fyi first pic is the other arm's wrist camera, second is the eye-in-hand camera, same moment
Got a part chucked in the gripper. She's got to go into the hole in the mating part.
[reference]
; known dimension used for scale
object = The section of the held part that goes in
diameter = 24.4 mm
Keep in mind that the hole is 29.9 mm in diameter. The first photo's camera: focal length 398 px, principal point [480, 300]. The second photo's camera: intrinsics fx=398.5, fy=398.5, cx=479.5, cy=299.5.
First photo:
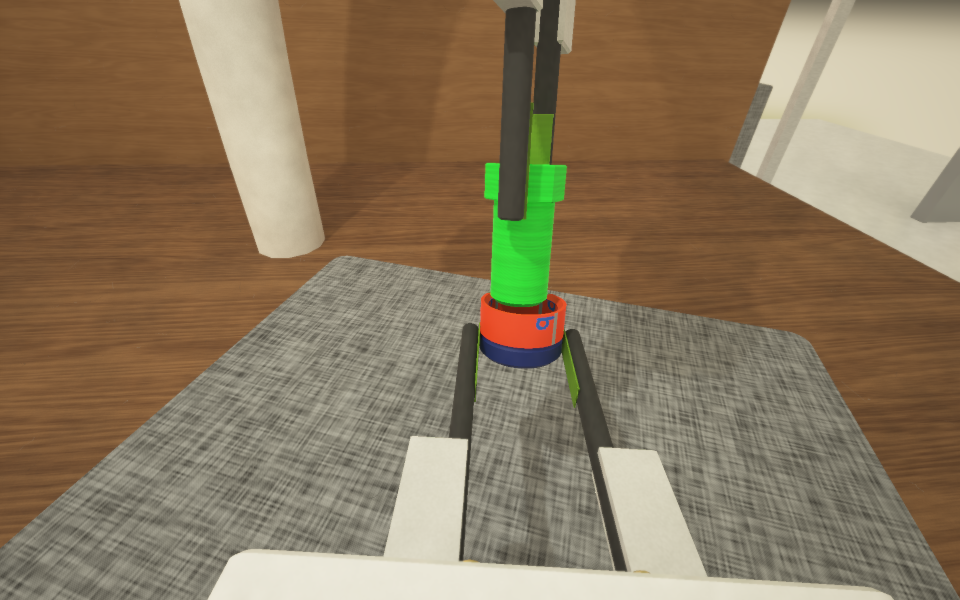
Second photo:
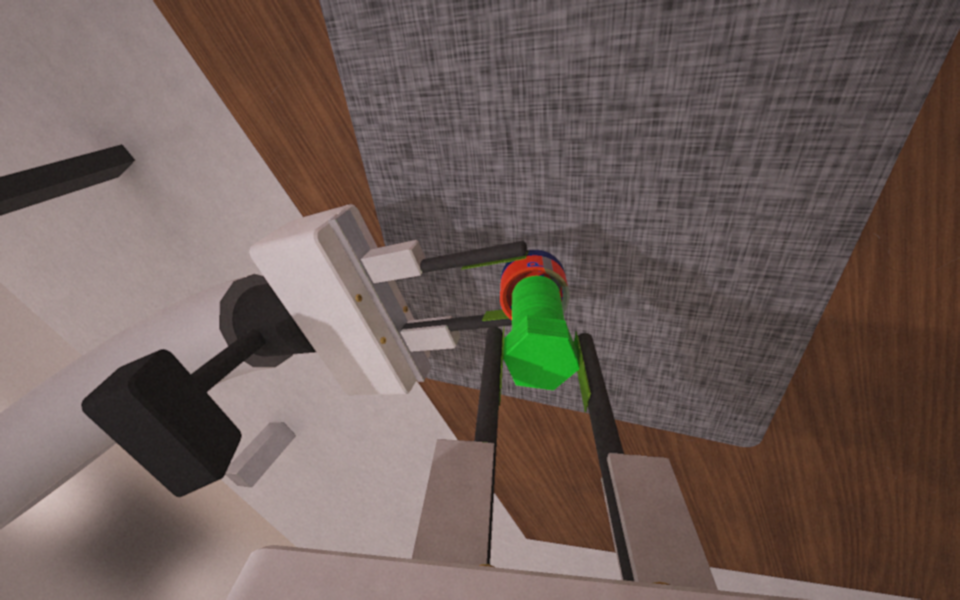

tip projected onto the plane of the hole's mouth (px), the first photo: [518, 299]
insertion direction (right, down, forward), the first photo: [-0.03, 0.95, 0.32]
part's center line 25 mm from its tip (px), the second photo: [537, 321]
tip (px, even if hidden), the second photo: [535, 294]
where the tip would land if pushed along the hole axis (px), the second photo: [535, 294]
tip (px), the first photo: [518, 299]
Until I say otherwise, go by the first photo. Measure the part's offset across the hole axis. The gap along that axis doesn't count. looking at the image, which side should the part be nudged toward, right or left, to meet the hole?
right
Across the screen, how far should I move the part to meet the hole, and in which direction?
2.2 mm to the right
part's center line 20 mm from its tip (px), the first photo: [521, 253]
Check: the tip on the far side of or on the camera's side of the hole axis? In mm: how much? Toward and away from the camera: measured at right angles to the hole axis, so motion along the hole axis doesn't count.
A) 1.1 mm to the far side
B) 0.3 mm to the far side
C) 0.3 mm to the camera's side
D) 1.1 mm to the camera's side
A
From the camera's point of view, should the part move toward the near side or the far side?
Toward the near side.
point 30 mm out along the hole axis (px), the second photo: [537, 331]
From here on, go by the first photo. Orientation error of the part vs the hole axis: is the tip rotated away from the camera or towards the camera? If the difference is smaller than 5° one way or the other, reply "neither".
neither
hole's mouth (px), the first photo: [523, 300]
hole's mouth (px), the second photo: [534, 298]
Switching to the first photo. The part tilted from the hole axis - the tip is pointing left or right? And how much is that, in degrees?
0°
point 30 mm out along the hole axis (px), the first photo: [528, 231]
